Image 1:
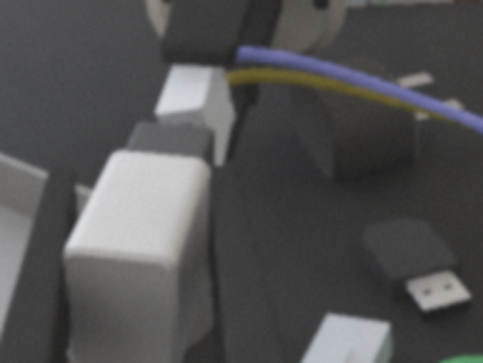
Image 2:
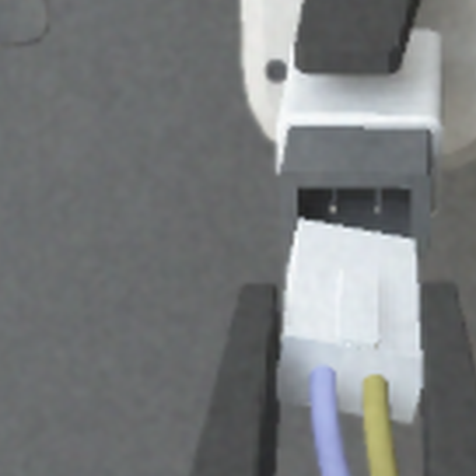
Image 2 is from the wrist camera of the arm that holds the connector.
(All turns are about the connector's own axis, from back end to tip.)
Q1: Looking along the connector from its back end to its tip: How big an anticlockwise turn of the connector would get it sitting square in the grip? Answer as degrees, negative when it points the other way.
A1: 13
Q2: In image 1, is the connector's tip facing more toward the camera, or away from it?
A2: toward
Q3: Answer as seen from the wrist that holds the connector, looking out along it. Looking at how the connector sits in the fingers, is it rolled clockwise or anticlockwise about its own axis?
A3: clockwise
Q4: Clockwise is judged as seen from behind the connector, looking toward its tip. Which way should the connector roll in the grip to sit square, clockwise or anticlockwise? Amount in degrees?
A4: anticlockwise, 13 degrees
